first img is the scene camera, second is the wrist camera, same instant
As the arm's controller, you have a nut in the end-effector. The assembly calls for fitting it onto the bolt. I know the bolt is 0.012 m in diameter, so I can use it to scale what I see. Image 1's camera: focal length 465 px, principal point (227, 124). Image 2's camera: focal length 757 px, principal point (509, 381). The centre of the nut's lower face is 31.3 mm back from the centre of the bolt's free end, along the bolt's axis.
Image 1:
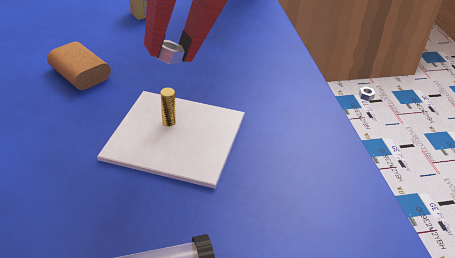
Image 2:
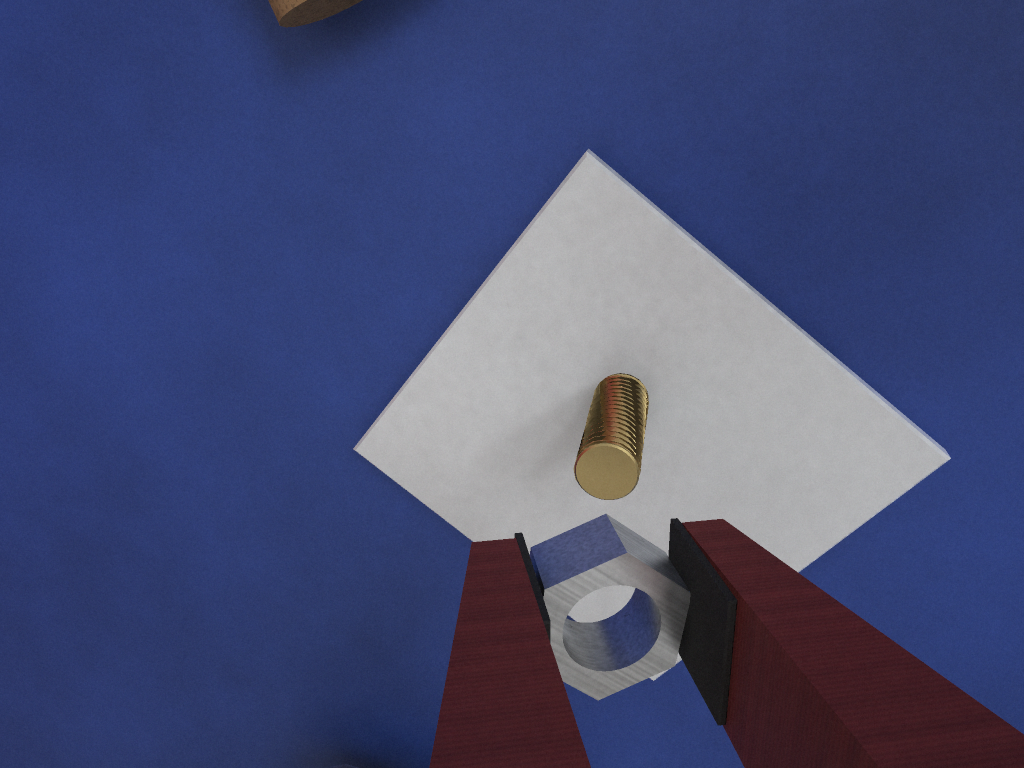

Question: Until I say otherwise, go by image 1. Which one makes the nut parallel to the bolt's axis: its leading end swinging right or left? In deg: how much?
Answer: right, 18.8 degrees
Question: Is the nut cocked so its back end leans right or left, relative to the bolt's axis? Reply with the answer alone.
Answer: right
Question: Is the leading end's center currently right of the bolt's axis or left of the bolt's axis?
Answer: right
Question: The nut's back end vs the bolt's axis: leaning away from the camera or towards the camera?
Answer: away
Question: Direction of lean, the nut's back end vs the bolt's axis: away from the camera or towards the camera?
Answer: away
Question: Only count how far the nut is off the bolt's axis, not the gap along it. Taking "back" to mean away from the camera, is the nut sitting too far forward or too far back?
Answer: too far back
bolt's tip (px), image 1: (167, 91)
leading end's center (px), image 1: (167, 57)
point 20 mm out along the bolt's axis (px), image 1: (166, 70)
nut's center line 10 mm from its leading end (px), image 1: (171, 46)
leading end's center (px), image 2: (592, 583)
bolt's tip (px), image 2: (606, 473)
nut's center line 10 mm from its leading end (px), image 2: (611, 628)
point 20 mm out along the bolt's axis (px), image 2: (593, 538)
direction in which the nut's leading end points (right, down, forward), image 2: [-0.15, -0.32, 0.94]
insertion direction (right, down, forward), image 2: [0.22, -0.39, 0.89]
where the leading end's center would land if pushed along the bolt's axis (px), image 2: (613, 471)
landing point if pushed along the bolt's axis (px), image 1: (168, 91)
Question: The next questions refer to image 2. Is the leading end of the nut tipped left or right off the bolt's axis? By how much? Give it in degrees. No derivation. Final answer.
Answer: left, 20.1 degrees
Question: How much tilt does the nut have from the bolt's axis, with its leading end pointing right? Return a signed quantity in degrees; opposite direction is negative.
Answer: -20.1
